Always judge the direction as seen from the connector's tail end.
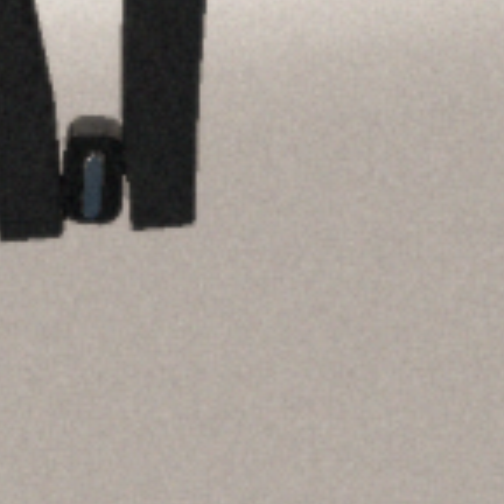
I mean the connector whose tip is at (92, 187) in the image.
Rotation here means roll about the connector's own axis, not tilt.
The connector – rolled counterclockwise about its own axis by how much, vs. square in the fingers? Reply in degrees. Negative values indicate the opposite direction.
9.4
